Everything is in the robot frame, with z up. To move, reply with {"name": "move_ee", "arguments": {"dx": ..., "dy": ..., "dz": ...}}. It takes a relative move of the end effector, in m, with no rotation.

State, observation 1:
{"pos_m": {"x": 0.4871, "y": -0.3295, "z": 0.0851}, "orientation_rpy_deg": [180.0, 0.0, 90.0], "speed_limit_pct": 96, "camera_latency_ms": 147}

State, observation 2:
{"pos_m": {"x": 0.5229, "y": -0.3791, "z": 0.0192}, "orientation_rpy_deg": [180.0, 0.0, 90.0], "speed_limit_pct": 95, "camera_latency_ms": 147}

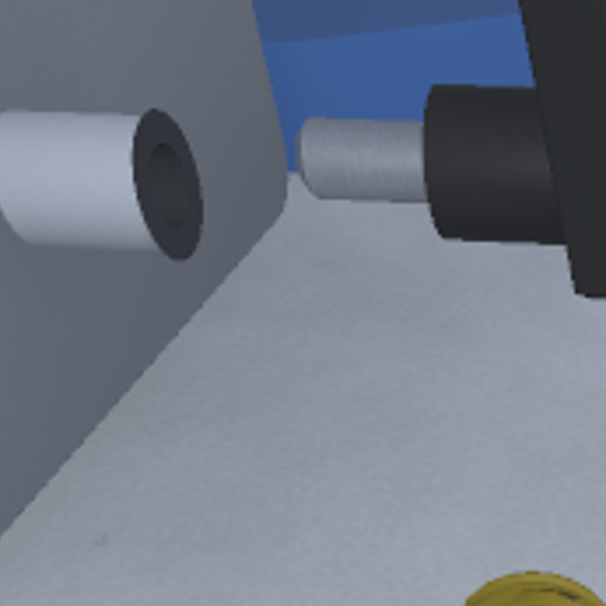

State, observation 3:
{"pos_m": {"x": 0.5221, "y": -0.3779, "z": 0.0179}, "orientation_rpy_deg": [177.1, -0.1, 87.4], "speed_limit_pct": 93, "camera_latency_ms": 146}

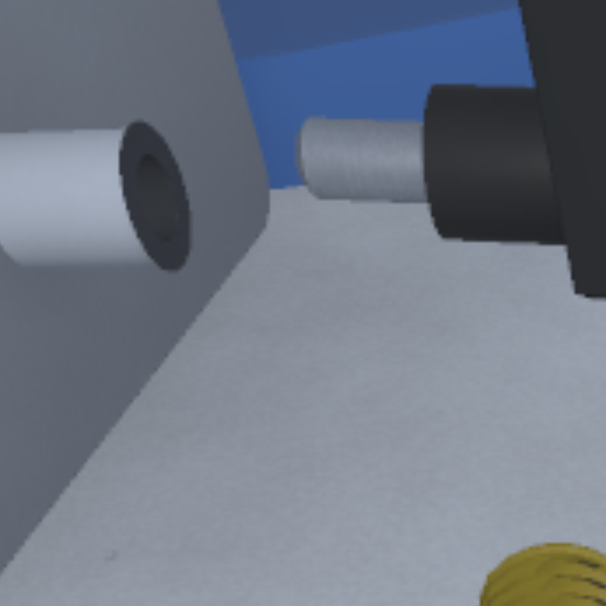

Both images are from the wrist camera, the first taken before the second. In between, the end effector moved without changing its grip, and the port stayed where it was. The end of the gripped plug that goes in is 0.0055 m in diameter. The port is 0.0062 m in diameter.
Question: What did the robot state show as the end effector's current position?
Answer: {"x": 0.5221, "y": -0.3779, "z": 0.0179}
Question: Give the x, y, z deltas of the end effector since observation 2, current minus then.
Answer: {"x": -0.0008, "y": 0.0012, "z": -0.0013}
